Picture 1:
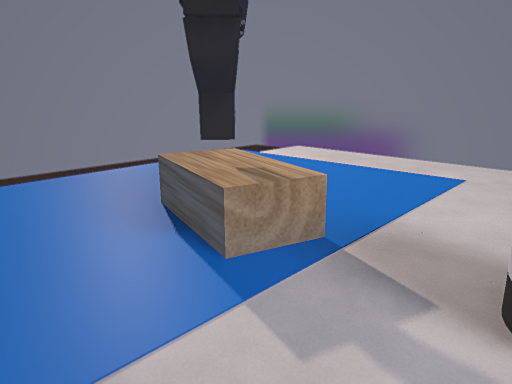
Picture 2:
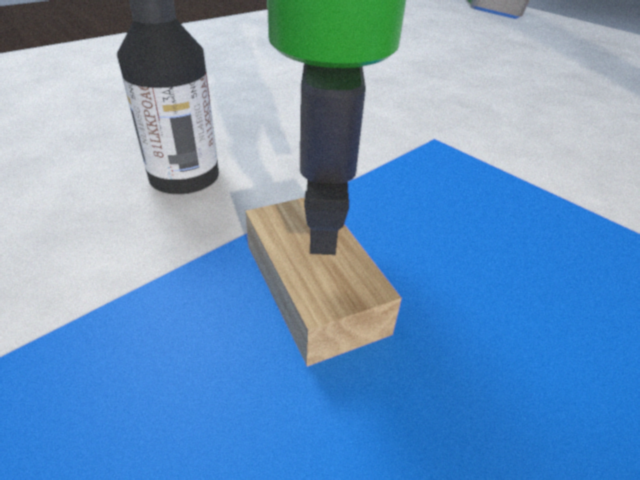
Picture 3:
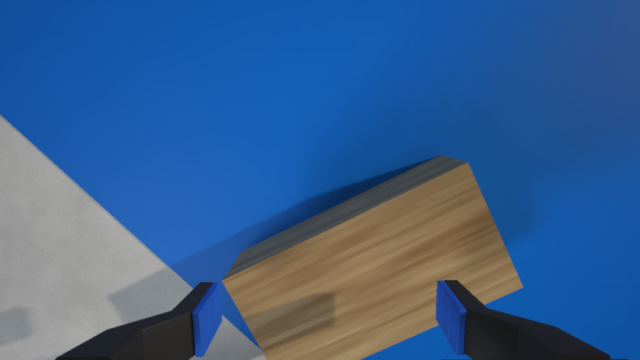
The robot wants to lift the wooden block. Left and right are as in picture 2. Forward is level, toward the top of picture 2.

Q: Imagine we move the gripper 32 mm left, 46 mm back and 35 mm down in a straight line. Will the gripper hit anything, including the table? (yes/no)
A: yes
